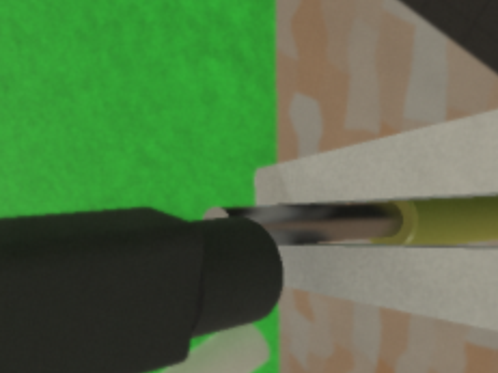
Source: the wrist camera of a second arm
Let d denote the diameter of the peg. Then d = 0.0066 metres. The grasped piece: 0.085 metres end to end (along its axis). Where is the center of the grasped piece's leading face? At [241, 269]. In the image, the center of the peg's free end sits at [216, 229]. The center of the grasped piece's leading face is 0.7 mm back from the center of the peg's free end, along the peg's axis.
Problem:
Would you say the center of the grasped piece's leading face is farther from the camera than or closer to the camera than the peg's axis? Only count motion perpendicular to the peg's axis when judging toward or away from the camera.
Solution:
closer
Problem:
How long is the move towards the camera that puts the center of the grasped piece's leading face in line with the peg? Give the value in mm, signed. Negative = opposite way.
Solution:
-5
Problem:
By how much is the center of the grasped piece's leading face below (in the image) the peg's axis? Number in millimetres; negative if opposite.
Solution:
6
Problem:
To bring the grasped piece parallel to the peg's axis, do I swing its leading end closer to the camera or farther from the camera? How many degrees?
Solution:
3° closer
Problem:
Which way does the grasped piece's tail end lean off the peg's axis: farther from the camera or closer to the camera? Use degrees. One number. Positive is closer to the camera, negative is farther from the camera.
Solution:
3
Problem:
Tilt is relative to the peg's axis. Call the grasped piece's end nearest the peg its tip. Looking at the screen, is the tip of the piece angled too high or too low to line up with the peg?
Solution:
Too high
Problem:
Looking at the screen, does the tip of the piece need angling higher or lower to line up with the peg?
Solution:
Lower
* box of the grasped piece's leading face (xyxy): [202, 216, 284, 322]
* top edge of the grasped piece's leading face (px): [234, 216]
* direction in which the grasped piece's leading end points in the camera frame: [0.76, -0.07, 0.64]
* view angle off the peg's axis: 46°
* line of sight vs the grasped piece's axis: 41°
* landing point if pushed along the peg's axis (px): [244, 269]
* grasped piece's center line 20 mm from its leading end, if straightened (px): [127, 281]
